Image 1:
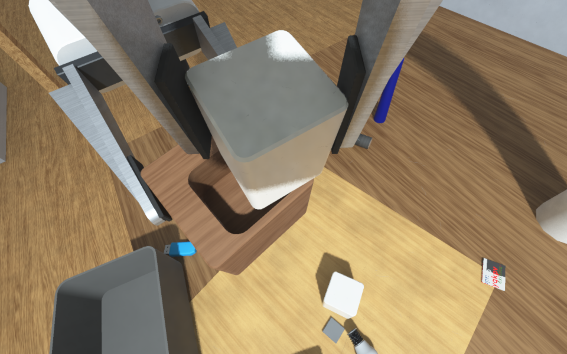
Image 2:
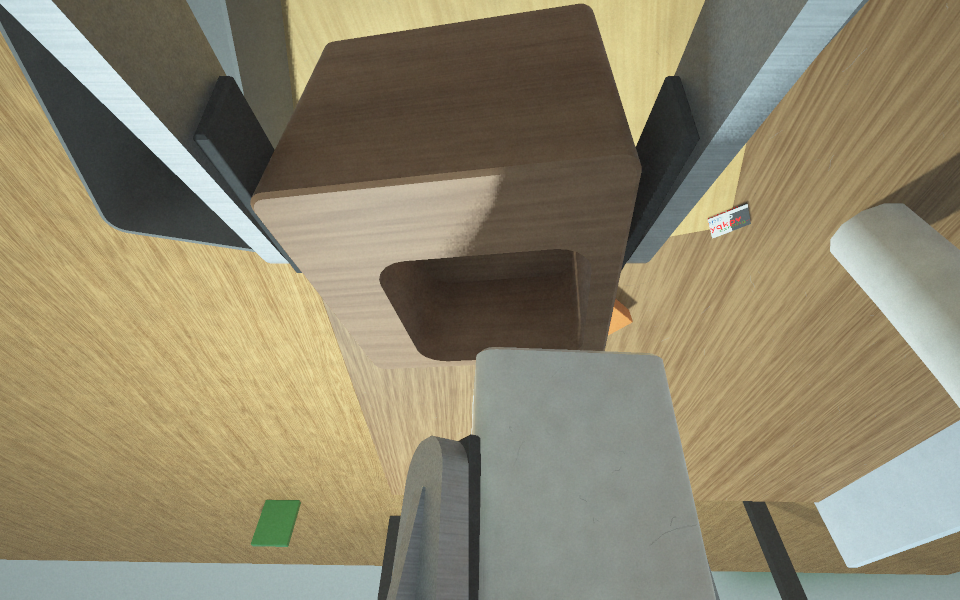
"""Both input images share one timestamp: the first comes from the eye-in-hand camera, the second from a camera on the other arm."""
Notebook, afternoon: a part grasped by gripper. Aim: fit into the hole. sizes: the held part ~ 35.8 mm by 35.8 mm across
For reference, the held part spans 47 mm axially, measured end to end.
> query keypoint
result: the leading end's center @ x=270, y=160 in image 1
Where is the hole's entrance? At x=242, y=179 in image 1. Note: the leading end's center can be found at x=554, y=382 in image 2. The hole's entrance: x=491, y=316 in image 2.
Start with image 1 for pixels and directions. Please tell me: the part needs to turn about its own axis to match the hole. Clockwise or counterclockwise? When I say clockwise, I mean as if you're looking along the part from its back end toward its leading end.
Counterclockwise

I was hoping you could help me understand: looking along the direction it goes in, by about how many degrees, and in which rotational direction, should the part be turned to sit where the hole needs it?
11° counterclockwise

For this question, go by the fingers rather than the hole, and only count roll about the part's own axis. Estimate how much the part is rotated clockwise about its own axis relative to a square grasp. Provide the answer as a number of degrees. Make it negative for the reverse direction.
-30

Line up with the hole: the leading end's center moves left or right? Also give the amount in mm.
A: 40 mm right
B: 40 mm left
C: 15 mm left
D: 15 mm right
C

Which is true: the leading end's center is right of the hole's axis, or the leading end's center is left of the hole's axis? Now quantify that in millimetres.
15 mm right

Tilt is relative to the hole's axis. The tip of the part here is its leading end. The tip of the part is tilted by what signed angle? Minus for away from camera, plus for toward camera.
-3°

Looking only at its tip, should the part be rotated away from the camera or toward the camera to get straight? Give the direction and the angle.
Toward the camera, 3°
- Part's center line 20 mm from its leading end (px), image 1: x=268, y=136
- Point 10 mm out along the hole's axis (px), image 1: x=238, y=170
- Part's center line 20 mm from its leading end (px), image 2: x=562, y=479
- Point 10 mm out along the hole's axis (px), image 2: x=491, y=355
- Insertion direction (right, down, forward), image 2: [0.02, -0.82, 0.57]
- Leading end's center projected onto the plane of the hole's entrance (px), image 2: x=550, y=329
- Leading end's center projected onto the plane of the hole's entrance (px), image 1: x=272, y=172
